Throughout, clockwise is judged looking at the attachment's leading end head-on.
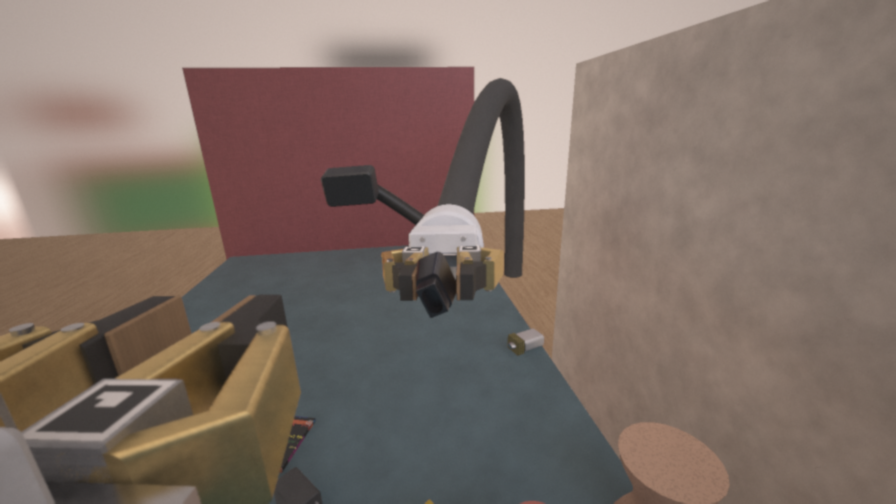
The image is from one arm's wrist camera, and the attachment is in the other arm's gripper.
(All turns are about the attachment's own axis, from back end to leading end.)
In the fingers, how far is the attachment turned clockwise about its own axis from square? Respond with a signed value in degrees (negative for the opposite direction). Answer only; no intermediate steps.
-23.0
